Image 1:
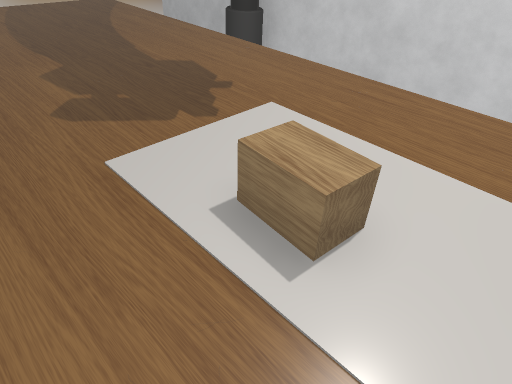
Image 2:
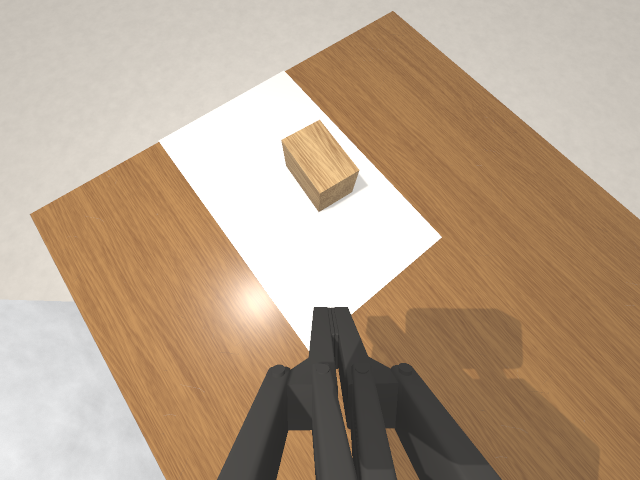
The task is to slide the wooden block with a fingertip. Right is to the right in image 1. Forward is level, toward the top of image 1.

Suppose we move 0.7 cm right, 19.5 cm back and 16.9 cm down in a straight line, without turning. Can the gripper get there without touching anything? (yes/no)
no
